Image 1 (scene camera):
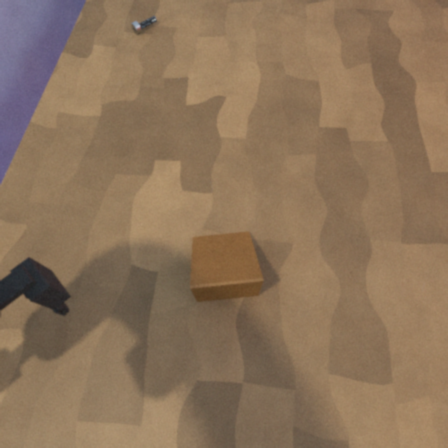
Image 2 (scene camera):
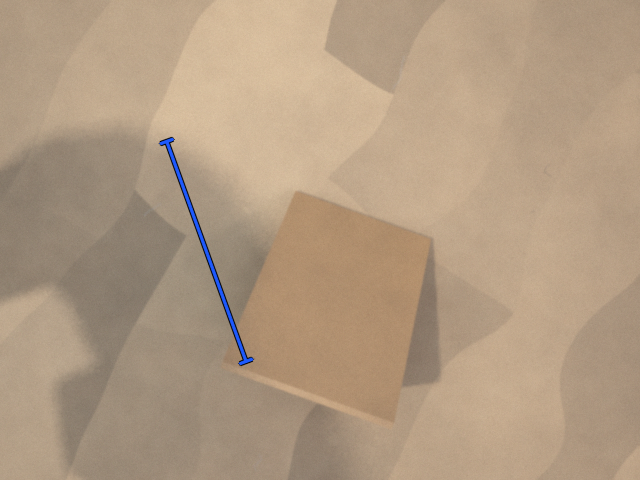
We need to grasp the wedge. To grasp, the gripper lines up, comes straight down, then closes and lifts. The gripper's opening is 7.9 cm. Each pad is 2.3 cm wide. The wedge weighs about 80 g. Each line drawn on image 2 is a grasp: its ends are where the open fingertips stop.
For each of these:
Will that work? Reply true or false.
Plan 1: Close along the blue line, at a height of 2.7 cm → false
